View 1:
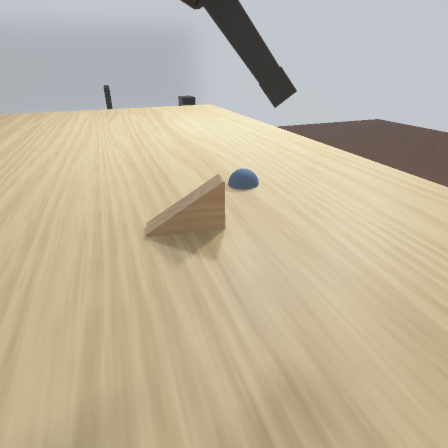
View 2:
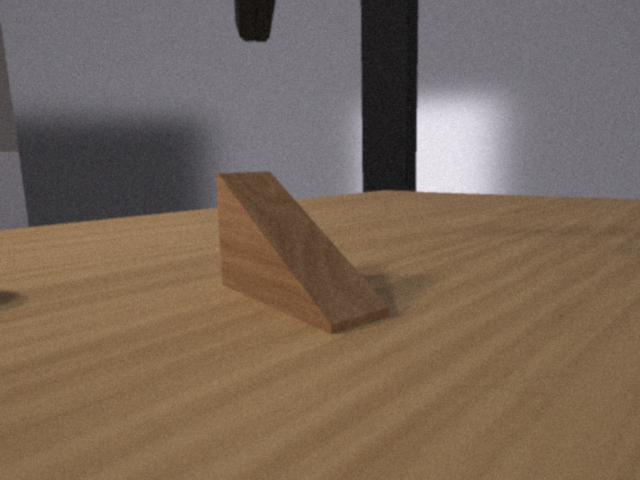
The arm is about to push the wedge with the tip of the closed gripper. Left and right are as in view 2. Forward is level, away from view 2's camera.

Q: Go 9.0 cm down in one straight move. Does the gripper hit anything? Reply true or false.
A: false
